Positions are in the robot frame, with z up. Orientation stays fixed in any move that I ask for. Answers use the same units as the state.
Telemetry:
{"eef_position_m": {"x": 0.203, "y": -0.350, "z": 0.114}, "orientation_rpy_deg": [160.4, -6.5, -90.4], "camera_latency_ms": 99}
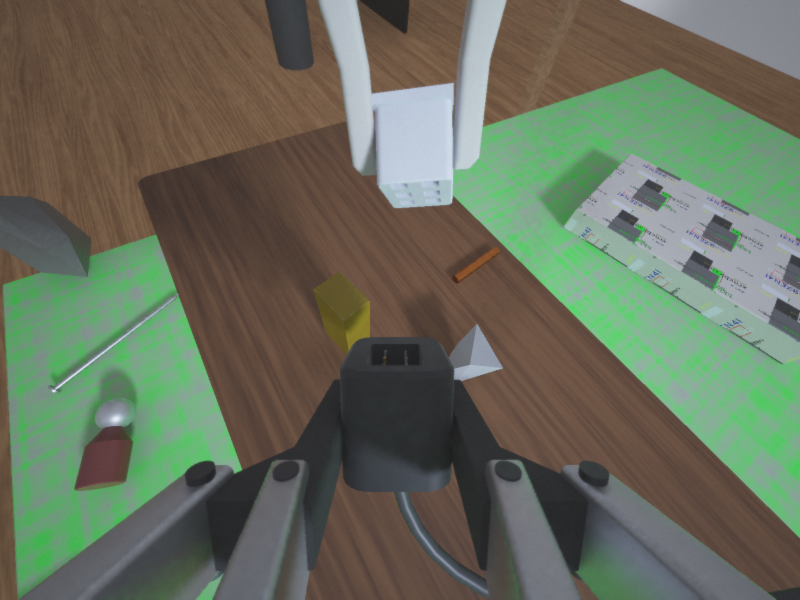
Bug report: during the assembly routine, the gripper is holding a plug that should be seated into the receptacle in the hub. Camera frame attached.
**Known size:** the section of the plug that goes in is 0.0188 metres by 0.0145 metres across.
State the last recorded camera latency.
99 ms
